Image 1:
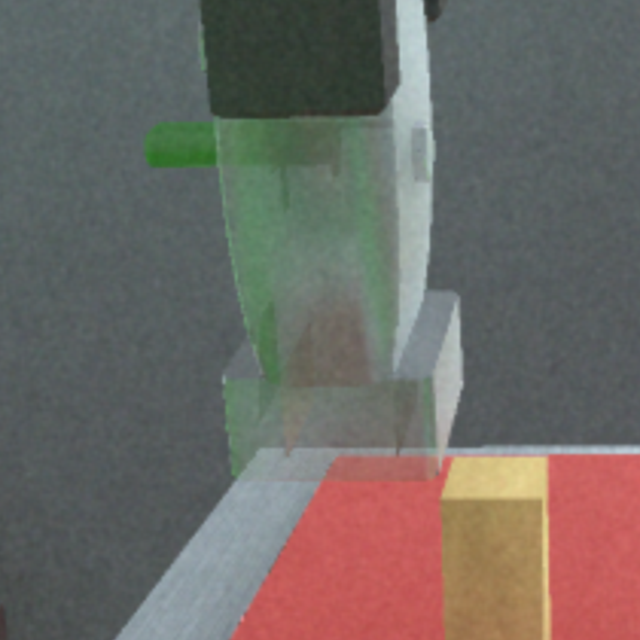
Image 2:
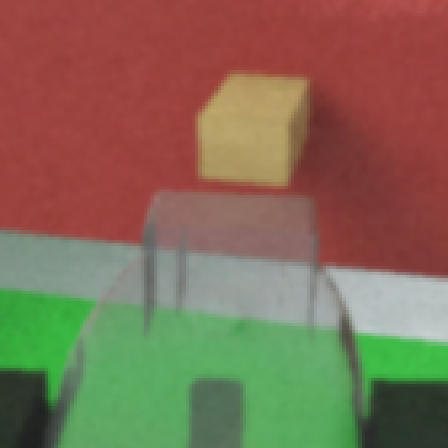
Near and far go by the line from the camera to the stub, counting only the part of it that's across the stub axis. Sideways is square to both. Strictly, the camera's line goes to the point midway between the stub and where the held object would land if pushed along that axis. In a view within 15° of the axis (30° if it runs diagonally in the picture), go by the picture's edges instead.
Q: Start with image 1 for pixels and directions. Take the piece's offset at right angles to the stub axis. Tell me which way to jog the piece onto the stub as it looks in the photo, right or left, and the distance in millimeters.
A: Right, 13 millimeters
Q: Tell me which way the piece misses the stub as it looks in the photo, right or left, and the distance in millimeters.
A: Left, 13 millimeters
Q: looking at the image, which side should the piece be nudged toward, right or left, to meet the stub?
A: right
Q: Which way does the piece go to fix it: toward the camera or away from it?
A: Toward the camera, 2 mm.
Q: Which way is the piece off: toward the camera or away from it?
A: Away from the camera, 2 mm.
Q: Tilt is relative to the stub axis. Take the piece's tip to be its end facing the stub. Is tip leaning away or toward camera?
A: away
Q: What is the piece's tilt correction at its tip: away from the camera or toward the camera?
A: The tip needs 9° toward the camera.
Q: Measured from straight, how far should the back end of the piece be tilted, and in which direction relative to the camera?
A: 9°, away from the camera
